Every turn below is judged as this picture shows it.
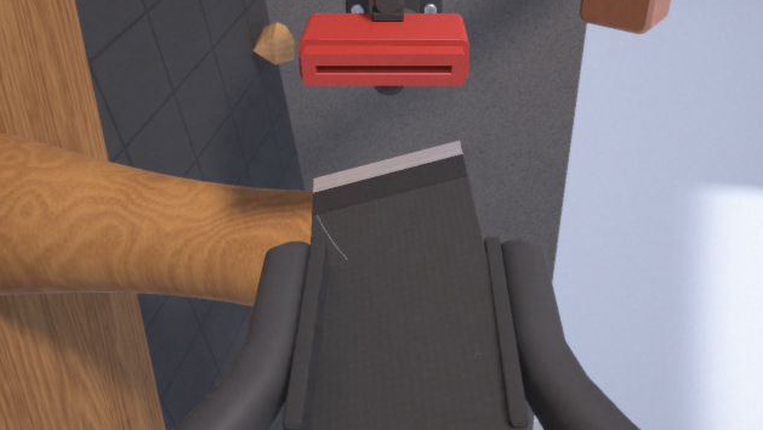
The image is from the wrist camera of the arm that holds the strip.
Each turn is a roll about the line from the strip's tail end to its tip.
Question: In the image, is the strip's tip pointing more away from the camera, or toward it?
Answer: away
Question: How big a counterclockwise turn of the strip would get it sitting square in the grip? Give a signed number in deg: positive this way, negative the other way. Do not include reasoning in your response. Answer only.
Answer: -15
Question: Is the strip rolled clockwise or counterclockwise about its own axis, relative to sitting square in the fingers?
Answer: counterclockwise
